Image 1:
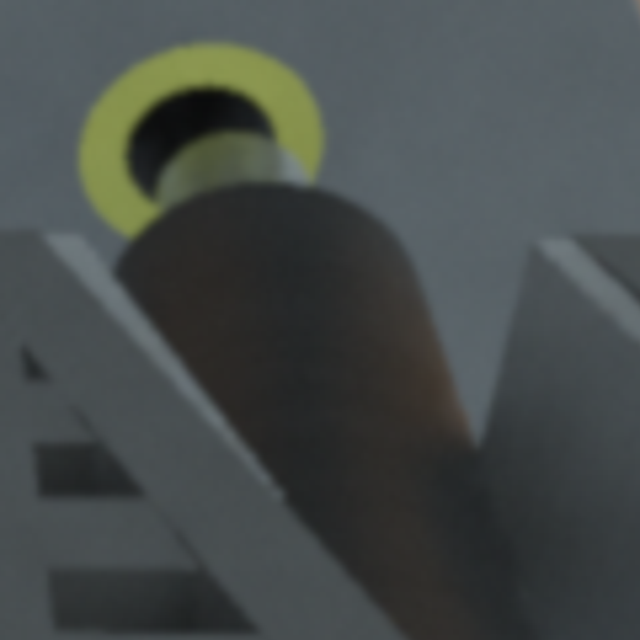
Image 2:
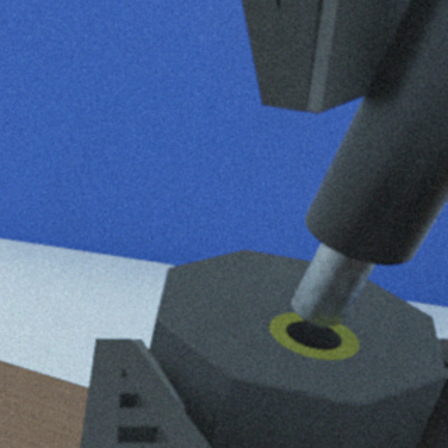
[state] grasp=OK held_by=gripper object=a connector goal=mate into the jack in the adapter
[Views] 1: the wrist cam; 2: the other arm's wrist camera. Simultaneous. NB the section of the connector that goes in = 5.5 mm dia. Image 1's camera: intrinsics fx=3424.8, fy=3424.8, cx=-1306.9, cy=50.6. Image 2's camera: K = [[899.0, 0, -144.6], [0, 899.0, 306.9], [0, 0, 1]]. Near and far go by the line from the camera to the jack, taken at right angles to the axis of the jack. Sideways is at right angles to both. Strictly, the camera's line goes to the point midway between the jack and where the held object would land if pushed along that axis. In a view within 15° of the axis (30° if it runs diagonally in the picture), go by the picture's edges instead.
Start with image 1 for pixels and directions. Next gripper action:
Tilt the connector's rear end 7° to the right and 6° further from the camera, pivoting on its tip. Move the connector 1.2 mm nearer to the camera. Then guide it straight in.
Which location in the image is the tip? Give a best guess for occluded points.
[231, 189]
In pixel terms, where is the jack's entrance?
[200, 149]
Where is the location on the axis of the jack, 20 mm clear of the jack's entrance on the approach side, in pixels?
[345, 397]
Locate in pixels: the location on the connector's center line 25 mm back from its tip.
[307, 503]
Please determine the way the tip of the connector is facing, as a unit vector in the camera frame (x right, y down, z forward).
[0.30, -0.38, 0.88]
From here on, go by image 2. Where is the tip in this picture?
[314, 315]
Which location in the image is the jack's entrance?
[313, 335]
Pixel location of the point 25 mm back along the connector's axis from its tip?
[426, 109]
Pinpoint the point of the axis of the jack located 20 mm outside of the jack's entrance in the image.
[370, 166]
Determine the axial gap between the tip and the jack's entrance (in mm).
1.8 mm
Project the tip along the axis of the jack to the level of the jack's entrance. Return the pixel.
[310, 329]
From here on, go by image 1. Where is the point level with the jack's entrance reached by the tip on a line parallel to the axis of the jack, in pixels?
[219, 169]
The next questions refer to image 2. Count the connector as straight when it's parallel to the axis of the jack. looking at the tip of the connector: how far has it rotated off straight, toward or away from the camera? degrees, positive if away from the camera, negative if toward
+4°
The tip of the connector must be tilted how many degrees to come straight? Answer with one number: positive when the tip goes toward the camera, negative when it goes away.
+4°
